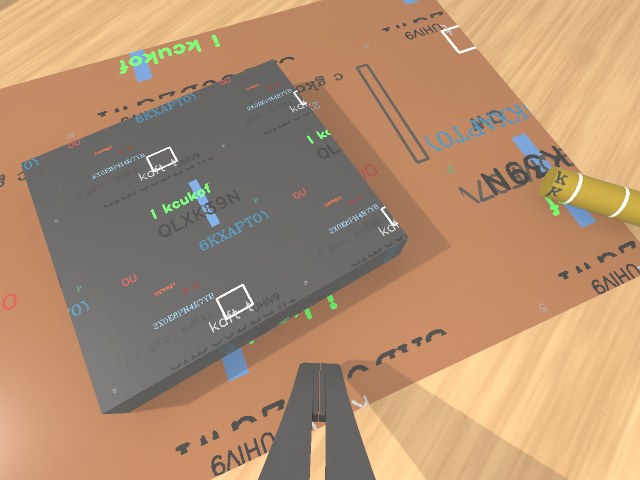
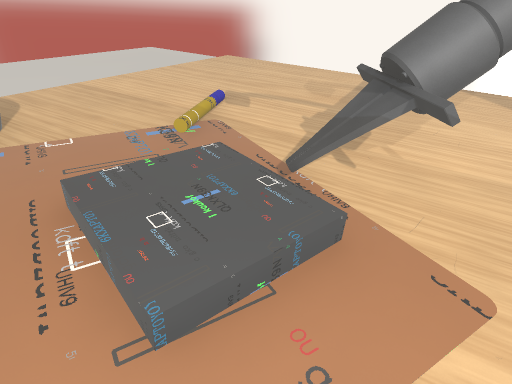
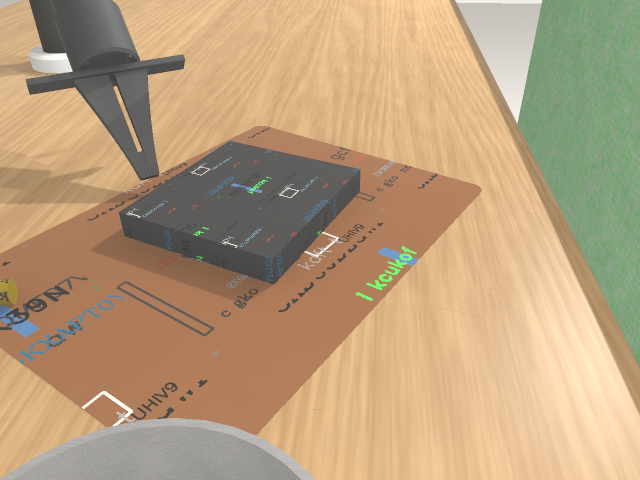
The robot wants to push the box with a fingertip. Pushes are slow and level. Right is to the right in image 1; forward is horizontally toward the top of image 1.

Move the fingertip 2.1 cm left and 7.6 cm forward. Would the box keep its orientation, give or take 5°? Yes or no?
No

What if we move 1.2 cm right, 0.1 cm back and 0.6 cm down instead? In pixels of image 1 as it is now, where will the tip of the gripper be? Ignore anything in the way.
[347, 369]

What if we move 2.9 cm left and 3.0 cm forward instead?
[252, 293]
